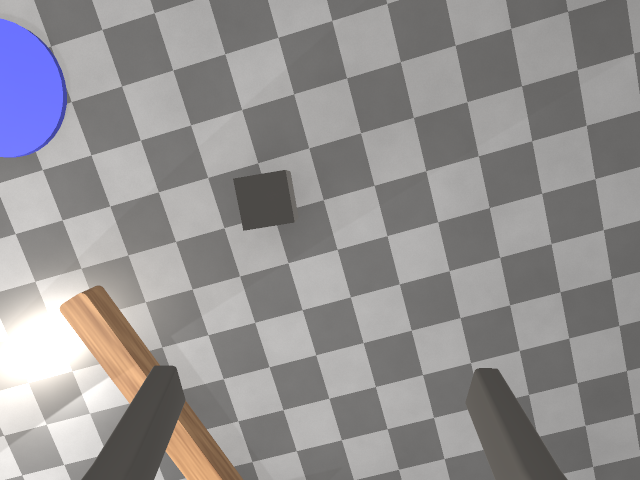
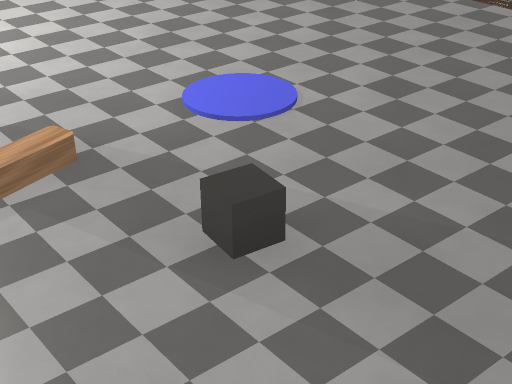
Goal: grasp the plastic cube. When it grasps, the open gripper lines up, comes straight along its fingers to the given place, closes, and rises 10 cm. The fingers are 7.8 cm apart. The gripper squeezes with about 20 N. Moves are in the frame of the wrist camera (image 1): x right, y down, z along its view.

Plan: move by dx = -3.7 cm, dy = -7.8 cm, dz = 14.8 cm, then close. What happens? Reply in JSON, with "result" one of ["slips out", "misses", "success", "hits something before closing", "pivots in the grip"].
{"result": "success"}
